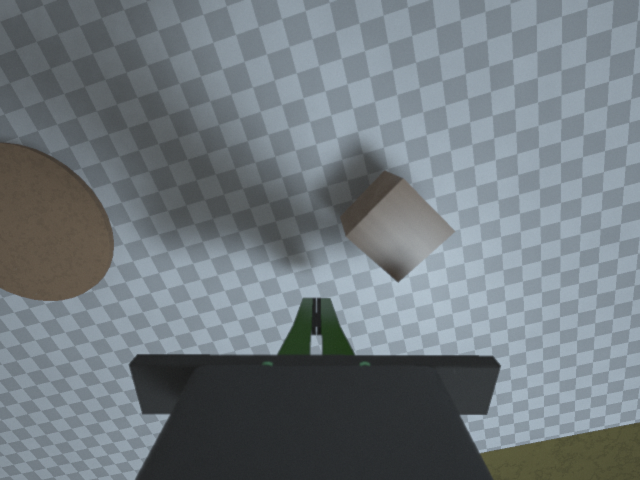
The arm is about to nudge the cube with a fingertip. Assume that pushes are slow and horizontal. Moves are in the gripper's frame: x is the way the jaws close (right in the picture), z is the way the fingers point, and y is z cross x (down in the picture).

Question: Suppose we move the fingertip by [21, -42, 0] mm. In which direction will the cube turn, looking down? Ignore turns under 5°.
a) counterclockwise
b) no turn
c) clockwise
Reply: c

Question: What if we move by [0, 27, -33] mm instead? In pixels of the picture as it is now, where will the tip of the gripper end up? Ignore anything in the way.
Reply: [315, 384]

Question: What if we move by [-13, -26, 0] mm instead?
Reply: [291, 258]

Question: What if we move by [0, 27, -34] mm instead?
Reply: [315, 387]

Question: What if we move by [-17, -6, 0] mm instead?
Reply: [285, 291]
